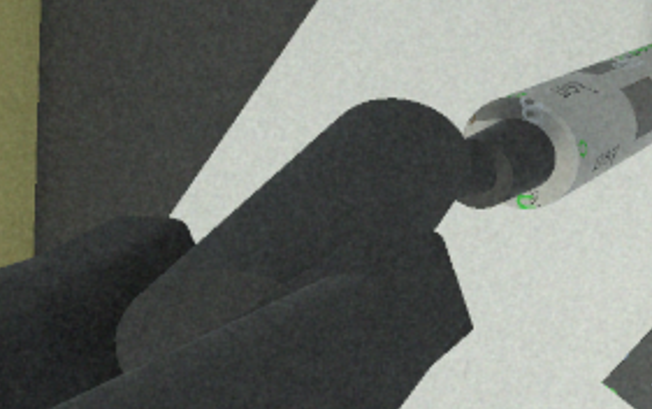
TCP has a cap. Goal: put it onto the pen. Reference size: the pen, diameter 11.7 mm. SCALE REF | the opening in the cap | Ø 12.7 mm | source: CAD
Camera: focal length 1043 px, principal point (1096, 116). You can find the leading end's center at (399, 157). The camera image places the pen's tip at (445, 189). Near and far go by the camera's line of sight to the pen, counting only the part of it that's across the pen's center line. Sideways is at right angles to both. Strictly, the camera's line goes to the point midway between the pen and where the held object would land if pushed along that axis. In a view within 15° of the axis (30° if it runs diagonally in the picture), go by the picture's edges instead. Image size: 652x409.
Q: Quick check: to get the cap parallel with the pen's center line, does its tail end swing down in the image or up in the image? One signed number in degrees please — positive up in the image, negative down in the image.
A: 13

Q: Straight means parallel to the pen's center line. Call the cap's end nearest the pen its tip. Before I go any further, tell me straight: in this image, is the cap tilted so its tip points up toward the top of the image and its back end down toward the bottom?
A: Yes

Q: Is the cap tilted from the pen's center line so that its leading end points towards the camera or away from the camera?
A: Away

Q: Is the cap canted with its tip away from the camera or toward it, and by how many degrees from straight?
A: Tip away from the camera, 10°

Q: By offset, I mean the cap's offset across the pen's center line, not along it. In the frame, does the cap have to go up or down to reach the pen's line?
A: It has to go down in the frame.

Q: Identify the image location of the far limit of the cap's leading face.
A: (339, 186)

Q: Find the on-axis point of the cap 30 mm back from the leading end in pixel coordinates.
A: (302, 267)

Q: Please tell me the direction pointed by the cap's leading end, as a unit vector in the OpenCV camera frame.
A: [-0.26, -0.35, 0.90]

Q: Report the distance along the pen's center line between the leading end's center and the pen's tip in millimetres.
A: 7.7 mm

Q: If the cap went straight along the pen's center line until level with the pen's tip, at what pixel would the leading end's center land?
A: (435, 143)
